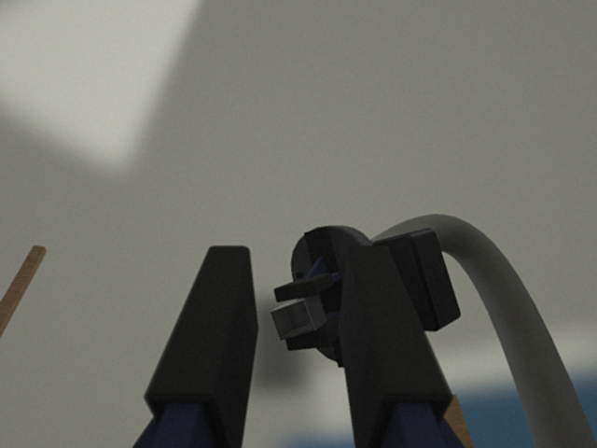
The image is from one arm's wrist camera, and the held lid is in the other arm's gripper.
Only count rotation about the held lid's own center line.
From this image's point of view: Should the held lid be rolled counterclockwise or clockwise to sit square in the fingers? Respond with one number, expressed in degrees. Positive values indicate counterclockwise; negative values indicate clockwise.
-7.7
